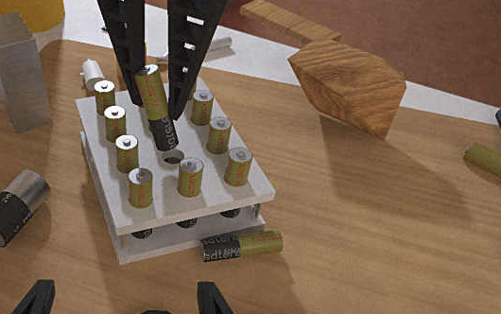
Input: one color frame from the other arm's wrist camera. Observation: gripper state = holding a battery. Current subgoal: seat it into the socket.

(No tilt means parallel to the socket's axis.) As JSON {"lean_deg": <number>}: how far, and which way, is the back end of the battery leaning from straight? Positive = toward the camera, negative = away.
{"lean_deg": -8.8}
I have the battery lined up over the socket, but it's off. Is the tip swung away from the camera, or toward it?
Toward the camera.
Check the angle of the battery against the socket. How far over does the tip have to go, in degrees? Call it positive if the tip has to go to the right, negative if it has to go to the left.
-16.1°
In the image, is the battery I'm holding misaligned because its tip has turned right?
Yes
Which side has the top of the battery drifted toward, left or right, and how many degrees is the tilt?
Left, 16.1°
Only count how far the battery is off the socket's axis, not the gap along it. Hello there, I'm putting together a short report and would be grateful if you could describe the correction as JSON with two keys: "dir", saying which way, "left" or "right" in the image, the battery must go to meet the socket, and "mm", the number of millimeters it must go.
{"dir": "right", "mm": 3.8}
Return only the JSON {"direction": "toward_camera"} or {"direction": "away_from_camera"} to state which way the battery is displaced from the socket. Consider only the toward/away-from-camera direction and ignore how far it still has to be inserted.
{"direction": "toward_camera"}
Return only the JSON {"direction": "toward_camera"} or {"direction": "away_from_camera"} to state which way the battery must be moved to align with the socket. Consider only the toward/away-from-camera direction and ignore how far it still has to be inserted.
{"direction": "away_from_camera"}
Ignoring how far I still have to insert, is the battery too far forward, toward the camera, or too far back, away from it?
It's too far forward.
